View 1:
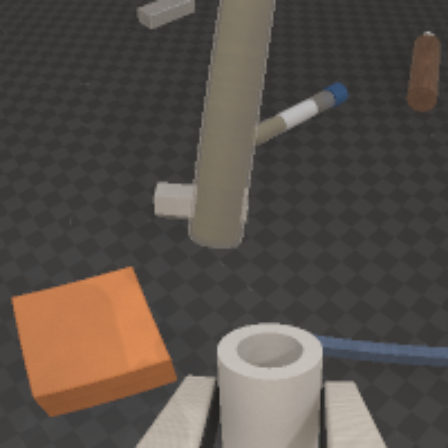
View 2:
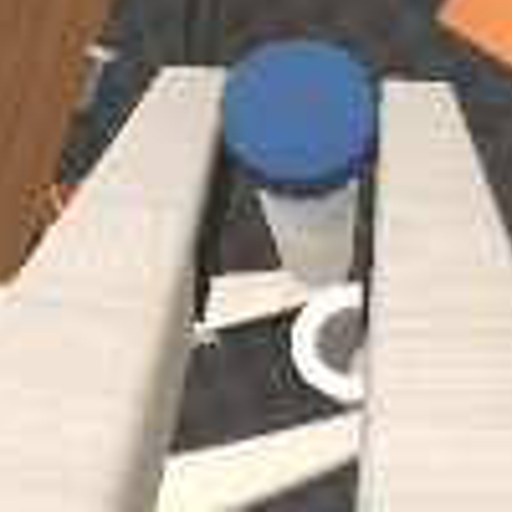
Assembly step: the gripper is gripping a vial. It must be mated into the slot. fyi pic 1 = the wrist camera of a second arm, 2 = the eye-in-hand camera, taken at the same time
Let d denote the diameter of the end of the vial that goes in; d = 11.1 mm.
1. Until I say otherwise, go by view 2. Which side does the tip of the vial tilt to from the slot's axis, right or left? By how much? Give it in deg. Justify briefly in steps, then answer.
Tip at [317, 258]
50 mm back along its center line: [311, 209]
If it were straight, that would be at [257, 180]
The difference has a component of 53.4 px right
At about 7.82 px/mm, that's 53.4 / 7.82 = 6.8 mm
Its tail end leans asin(6.8 / 50) = 8° that way, so its tip points left
So: 8 degrees left
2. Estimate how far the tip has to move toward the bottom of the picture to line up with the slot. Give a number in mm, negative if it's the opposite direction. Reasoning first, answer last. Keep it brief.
Tip at [317, 258], slot at [355, 340]
Gap along the axis ≈ 26.0 mm
Pushed straight in, it lands at [340, 286]
Its miss has a component of 54.9 px toward the top of the picture
Scale that way ≈ 4.95 px/mm
Offset = 54.9 / 4.95 = 11.1 mm
So: 11.1
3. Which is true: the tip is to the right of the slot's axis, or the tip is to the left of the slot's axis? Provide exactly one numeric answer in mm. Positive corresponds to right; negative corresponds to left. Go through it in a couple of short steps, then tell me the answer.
Tip at [317, 258], slot at [355, 340]
Gap along the axis ≈ 26.0 mm
Pushed straight in, it lands at [340, 286]
Its miss has a component of 14.7 px left
Scale that way ≈ 5.65 px/mm
Offset = 14.7 / 5.65 = 2.6 mm
So: -2.6
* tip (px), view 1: [214, 240]
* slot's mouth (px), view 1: [269, 349]
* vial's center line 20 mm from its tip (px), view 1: [226, 146]
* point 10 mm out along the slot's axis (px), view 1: [269, 311]
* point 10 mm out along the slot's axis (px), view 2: [348, 333]
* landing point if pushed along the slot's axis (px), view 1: [218, 345]
